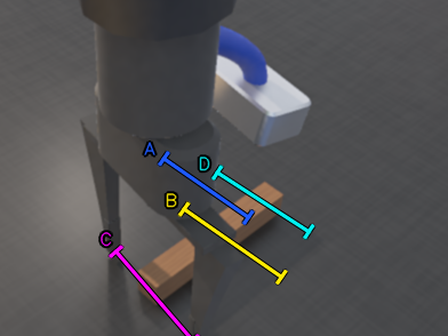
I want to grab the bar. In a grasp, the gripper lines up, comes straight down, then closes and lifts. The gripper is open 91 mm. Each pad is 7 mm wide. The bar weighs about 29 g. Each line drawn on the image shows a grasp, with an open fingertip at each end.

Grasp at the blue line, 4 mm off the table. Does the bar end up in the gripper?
No.
